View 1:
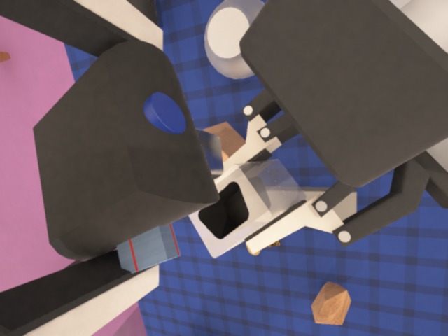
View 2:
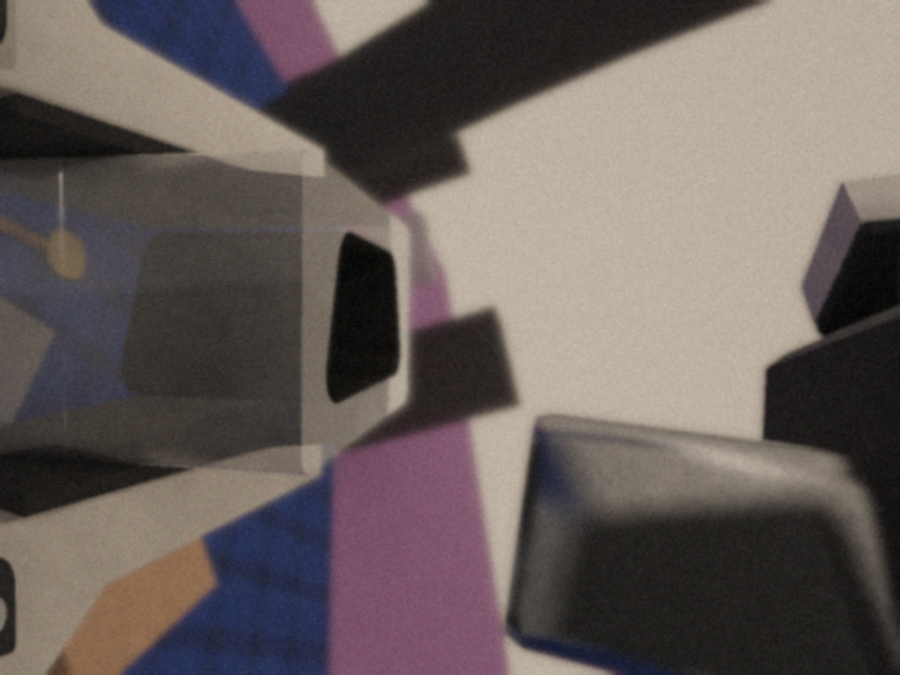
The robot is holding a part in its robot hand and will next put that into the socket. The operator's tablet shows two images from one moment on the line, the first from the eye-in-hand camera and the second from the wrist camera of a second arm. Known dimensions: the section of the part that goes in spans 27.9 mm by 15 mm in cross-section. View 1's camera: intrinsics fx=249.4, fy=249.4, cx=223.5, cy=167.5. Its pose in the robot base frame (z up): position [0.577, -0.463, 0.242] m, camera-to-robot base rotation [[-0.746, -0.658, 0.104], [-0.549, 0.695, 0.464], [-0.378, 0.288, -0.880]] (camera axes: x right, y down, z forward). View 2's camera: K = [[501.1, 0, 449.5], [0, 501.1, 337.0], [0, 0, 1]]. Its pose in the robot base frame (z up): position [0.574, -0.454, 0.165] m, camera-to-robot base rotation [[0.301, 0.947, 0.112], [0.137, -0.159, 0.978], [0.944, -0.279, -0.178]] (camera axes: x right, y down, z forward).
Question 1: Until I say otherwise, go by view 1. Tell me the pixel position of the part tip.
x=198, y=167

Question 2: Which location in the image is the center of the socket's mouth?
x=224, y=213

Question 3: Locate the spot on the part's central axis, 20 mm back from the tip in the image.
x=161, y=163

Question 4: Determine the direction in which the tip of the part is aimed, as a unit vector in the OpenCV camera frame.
[0.51, 0.07, 0.86]

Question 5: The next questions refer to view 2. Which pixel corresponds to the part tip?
x=537, y=498

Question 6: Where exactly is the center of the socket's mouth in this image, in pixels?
x=372, y=315

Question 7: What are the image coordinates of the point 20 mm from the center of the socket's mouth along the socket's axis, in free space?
x=533, y=318

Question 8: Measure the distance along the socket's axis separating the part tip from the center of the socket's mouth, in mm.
20.3 mm

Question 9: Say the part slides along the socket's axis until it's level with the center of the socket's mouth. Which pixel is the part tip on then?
x=319, y=484

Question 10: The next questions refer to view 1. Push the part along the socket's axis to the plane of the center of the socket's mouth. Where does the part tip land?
x=228, y=164

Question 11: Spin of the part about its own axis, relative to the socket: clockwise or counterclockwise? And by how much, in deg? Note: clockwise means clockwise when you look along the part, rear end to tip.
clockwise, 12.3°

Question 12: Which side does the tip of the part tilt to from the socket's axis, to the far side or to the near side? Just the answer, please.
far side

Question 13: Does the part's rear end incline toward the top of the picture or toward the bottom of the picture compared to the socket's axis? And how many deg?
up, 6.9°

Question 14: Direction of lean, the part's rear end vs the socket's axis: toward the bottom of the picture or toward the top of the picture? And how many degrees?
up, 6.9°

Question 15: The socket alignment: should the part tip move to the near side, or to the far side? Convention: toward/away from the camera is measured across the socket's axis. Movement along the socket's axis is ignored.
far side

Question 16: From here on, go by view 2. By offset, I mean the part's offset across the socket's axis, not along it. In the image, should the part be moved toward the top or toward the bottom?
Top
